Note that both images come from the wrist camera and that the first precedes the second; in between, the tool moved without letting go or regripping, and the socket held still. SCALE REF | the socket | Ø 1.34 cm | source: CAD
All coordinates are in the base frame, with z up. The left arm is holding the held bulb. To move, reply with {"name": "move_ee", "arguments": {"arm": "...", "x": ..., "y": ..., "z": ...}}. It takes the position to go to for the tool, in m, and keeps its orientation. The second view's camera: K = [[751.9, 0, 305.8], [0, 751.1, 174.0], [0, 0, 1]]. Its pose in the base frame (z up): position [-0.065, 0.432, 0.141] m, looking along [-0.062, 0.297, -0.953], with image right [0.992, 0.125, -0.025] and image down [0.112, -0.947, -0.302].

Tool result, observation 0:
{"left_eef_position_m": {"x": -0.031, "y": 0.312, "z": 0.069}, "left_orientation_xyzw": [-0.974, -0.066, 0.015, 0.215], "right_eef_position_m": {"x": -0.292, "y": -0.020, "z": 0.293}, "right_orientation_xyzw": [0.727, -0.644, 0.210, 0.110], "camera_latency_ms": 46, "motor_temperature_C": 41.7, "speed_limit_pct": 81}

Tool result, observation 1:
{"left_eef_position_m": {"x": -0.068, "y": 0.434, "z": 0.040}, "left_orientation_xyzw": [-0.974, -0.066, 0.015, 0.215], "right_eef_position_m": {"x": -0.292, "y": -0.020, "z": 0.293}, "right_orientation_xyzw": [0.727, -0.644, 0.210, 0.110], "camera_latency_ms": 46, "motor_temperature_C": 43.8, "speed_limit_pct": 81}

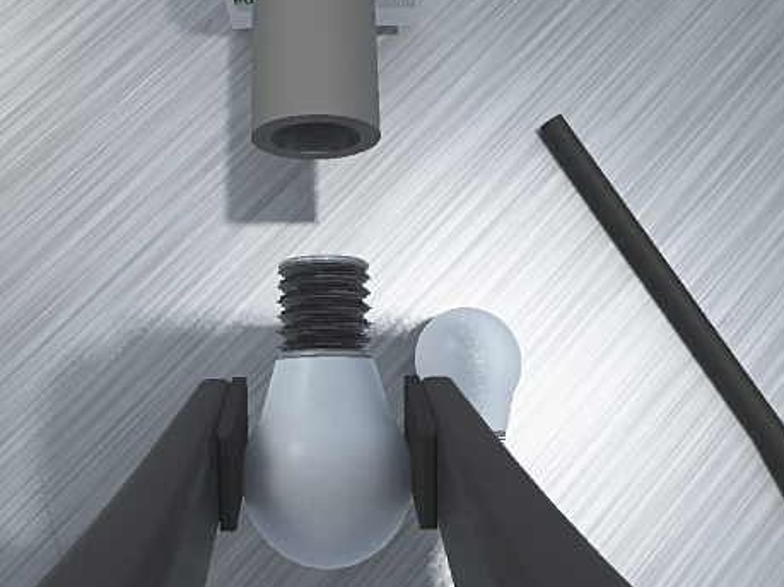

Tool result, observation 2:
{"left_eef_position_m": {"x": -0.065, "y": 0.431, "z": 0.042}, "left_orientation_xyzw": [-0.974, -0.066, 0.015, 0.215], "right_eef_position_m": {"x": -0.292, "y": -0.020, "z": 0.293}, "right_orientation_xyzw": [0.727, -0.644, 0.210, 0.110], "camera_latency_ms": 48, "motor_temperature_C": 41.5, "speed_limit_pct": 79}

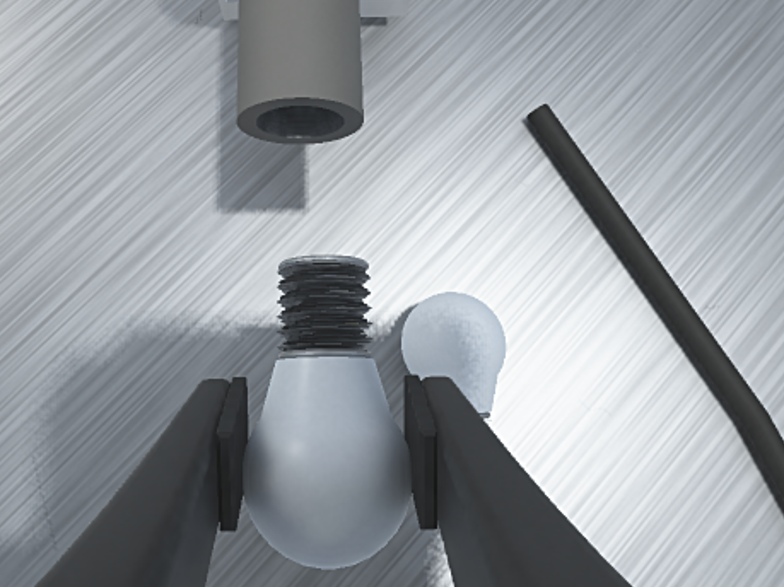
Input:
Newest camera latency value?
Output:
48 ms
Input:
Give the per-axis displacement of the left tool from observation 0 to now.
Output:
{"x": -0.034, "y": 0.119, "z": -0.027}
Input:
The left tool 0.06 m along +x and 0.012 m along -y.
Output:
{"name": "move_ee", "arguments": {"arm": "left", "x": -0.005, "y": 0.419, "z": 0.042}}
